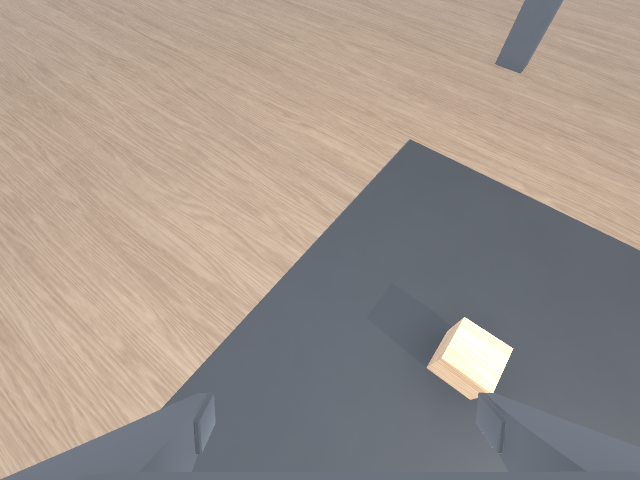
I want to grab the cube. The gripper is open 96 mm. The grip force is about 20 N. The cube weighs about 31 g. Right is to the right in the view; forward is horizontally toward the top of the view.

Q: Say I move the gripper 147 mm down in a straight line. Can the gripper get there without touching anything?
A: No.
